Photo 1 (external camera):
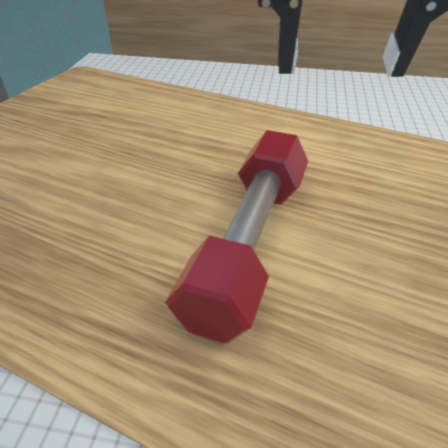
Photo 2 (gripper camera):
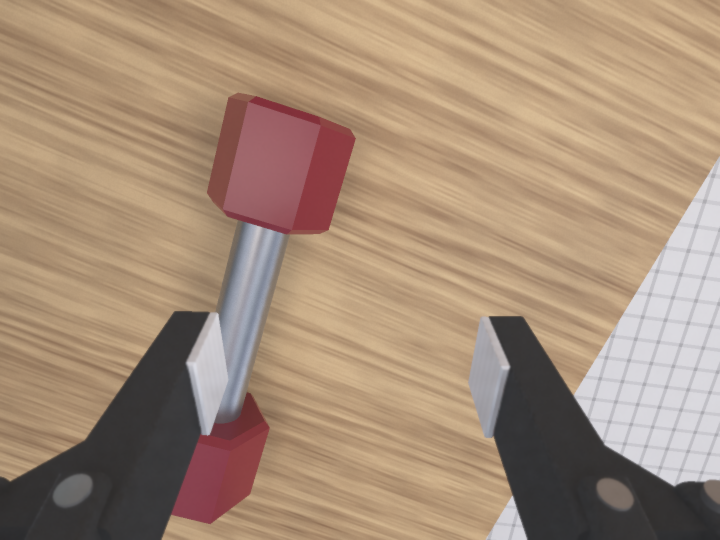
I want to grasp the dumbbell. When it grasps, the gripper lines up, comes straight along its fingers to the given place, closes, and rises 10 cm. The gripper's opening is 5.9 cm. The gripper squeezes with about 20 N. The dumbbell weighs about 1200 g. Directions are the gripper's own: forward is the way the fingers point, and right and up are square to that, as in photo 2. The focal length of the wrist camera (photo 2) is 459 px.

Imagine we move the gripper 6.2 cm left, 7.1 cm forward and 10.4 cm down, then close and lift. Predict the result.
A finger hits the dumbbell on the way in.
